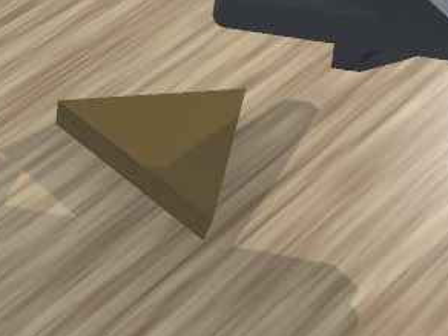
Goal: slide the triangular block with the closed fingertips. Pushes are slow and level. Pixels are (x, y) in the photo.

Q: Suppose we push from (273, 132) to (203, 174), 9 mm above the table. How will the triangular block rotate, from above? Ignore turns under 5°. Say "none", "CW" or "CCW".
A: CW

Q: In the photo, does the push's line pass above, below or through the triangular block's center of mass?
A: Below it
